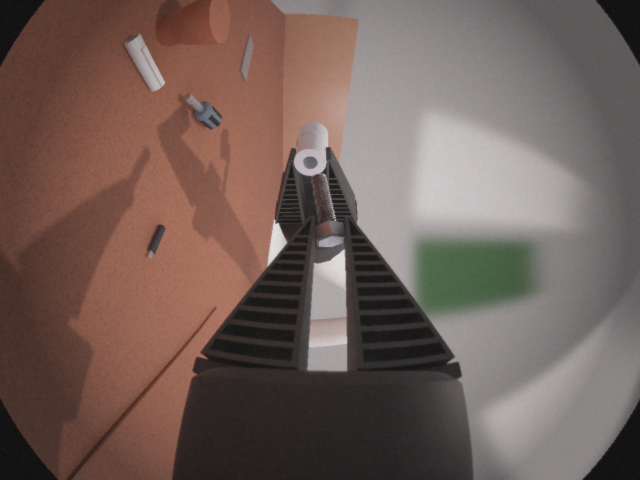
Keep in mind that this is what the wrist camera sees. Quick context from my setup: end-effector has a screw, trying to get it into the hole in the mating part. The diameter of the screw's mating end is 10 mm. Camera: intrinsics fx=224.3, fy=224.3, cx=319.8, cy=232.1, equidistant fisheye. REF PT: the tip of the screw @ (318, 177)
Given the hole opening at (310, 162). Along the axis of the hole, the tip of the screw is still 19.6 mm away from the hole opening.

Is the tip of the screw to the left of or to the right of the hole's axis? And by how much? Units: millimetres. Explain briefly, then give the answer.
Tip at (318, 177), hole at (310, 162)
Gap along the axis ≈ 19.6 mm
Pushed straight in, it lands at (319, 161)
Its miss has a component of 9.2 px to the right
Scale that way ≈ 1.42 px/mm
Offset = 9.2 / 1.42 = 6.5 mm
So: Right, 6.5 mm
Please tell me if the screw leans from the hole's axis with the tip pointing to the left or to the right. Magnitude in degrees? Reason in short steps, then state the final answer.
Tip at (318, 177)
30 mm back along its center line: (326, 218)
If it were straight, that would be at (316, 210)
The difference has a component of 11.0 px to the right
At about 1.81 px/mm, that's 11.0 / 1.81 = 6.1 mm
Its tail end leans asin(6.1 / 30) = 12° that way, so its tip points to the left
So: Left, 12 degrees
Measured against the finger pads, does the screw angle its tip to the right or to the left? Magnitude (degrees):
Left, 11 degrees
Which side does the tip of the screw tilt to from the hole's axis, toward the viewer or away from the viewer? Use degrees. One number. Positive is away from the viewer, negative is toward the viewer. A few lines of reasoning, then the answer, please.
Tip at (318, 177)
30 mm back along its center line: (326, 218)
If it were straight, that would be at (316, 210)
The difference has a component of 9.4 px away from the viewer
At about 1.27 px/mm, that's 9.4 / 1.27 = 7.4 mm
Its tail end leans asin(7.4 / 30) = 14° that way, so its tip points toward the viewer
So: -14
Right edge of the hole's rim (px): (317, 163)
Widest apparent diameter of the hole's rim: 15 px
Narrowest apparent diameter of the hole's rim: 13 px
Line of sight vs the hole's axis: 32 degrees
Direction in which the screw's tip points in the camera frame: [-0.16, -0.90, 0.41]
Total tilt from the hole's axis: 19 degrees
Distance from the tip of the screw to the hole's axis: 6.6 mm
